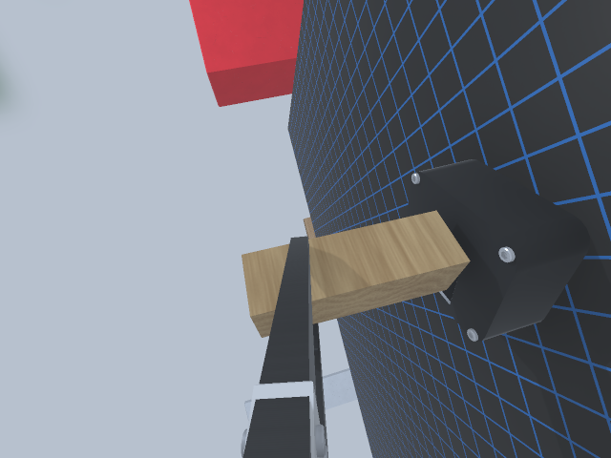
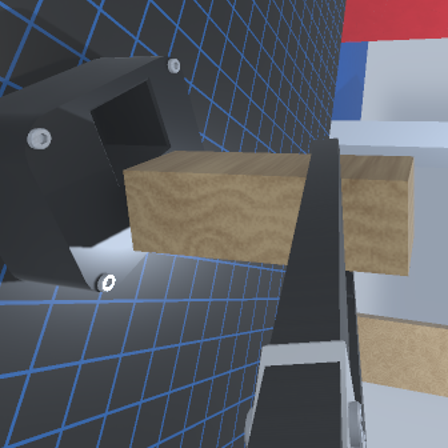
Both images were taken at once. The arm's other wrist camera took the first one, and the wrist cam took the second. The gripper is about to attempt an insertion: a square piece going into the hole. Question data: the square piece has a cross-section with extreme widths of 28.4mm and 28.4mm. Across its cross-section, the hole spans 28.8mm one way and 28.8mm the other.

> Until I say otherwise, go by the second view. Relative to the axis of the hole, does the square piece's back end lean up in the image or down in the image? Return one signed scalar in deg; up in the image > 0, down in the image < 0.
+1
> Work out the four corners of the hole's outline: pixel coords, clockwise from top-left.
(92, 111), (148, 80), (169, 146), (121, 185)
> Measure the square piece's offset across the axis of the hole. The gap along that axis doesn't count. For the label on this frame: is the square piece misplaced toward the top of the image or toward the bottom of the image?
Bottom
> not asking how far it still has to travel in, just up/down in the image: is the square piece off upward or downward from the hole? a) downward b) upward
a
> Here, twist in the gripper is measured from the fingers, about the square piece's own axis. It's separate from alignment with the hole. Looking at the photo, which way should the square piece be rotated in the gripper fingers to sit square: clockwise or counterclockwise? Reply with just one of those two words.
counterclockwise
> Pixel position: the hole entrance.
(135, 130)
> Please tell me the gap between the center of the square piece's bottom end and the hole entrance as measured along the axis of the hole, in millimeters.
8.1 mm
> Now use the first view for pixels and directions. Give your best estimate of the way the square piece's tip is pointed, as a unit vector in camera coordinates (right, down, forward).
[0.97, -0.22, 0.11]
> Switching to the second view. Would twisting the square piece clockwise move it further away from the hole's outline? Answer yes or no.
Yes
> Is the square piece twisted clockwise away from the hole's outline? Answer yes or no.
Yes
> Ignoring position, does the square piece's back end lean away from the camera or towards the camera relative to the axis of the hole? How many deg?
Away, 2°
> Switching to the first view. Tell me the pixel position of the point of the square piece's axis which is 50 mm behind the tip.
(342, 275)
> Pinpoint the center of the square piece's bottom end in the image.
(441, 251)
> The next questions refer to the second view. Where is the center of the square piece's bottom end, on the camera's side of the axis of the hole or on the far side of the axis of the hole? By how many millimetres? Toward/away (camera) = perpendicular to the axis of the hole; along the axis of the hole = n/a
Far side, 4.3 mm
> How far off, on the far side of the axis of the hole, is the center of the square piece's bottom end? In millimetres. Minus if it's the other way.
+4.3
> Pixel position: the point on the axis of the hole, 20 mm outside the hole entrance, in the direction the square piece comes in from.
(182, 131)
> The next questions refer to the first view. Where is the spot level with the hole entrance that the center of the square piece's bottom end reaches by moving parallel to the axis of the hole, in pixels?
(456, 246)
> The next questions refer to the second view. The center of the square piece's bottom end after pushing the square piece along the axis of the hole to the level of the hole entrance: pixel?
(137, 195)
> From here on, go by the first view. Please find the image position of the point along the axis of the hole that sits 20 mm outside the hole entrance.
(404, 275)
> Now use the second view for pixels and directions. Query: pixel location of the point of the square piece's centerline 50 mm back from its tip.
(283, 204)
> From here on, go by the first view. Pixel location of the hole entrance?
(437, 266)
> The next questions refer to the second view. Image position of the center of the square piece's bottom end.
(155, 197)
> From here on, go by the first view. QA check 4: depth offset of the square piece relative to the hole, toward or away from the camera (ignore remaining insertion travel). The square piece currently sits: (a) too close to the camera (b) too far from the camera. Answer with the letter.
a
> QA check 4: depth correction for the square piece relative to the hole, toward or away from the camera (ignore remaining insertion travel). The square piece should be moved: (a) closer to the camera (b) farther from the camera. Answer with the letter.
b
